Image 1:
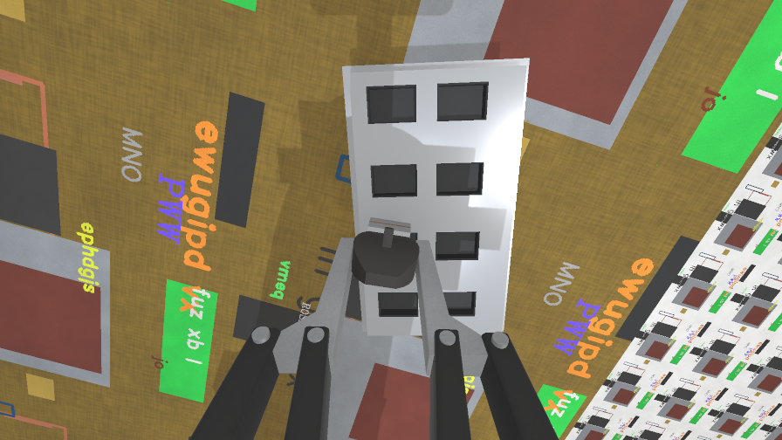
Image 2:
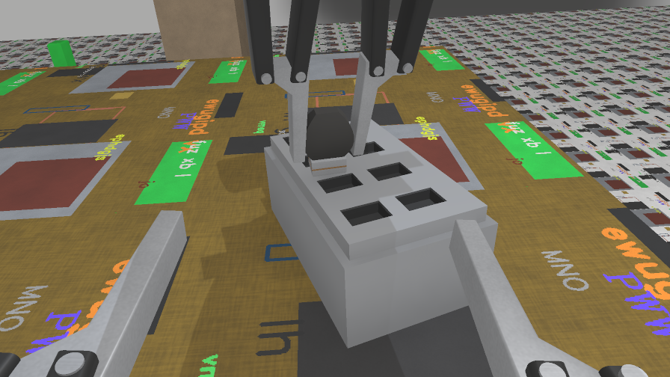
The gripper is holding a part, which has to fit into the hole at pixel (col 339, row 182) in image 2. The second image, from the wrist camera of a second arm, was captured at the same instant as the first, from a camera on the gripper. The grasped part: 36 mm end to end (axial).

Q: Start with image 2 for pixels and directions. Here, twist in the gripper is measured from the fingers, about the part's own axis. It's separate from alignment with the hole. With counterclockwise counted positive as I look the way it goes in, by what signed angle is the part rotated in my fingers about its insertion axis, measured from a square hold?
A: -6°
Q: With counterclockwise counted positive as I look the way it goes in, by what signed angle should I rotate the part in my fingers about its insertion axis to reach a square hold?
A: 6°
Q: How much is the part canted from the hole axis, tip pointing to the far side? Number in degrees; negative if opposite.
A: 10
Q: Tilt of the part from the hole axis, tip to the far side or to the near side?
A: Far side
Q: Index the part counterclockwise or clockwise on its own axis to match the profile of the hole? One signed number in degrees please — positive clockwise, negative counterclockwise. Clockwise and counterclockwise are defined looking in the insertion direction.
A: -11
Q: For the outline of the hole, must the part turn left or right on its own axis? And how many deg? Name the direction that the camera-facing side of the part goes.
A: Right, 11 degrees
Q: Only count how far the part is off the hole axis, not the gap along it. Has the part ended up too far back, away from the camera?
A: Yes
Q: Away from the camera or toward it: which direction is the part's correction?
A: Toward the camera.
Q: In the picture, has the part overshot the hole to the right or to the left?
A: It has overshot to the left.
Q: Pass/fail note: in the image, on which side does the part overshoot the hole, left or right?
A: Left
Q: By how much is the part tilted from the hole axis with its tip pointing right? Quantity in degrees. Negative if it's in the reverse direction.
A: -2
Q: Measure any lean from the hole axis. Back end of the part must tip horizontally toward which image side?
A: Left
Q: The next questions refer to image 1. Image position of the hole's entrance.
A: (396, 247)
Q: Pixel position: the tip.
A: (388, 231)
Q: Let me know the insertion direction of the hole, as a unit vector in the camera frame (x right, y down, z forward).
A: [0.04, -0.30, 0.95]
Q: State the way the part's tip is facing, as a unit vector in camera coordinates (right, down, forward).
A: [0.06, -0.47, 0.88]
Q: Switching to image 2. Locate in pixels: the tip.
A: (327, 168)
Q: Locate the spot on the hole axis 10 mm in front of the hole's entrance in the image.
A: (339, 166)
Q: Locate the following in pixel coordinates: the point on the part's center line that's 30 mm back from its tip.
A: (326, 121)
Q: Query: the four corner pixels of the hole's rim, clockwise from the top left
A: (318, 181), (351, 173), (361, 184), (327, 192)
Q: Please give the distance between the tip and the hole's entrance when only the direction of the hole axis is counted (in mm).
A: 4.9 mm
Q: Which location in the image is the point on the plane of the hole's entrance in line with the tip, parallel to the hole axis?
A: (327, 175)
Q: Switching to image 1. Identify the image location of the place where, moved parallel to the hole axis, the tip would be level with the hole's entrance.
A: (389, 228)
